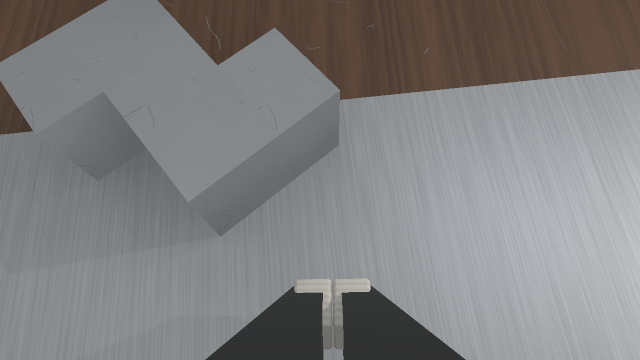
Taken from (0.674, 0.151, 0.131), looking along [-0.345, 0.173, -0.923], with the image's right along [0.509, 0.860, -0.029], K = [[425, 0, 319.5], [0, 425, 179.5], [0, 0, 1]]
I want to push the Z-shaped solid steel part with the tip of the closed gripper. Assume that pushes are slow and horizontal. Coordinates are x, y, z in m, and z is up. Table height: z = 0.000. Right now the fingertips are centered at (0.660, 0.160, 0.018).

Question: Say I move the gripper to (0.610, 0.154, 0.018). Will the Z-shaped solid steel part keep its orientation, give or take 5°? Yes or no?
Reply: Yes

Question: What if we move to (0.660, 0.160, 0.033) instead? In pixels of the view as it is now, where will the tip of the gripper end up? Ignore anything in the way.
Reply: (332, 280)

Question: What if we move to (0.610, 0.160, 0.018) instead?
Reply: (246, 144)

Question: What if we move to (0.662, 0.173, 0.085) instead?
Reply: (442, 167)

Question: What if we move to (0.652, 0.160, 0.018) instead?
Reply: (320, 264)

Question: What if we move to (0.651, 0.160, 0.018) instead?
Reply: (316, 262)
